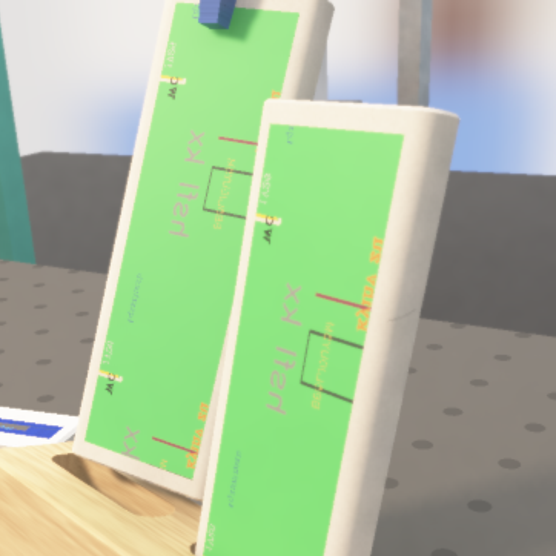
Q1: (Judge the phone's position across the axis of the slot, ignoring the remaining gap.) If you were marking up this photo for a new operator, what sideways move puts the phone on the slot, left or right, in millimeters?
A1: Left, 9.0 mm
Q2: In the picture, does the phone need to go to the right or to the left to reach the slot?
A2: It needs to go to the left.
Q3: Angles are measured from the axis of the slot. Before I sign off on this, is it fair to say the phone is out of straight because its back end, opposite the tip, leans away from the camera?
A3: Yes
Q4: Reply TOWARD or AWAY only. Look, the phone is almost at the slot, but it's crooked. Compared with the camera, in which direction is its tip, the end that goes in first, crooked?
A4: TOWARD
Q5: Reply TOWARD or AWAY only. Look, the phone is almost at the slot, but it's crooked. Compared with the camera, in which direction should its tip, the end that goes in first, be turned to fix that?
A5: AWAY
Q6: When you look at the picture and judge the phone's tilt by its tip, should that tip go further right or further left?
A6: The tip should go further right.
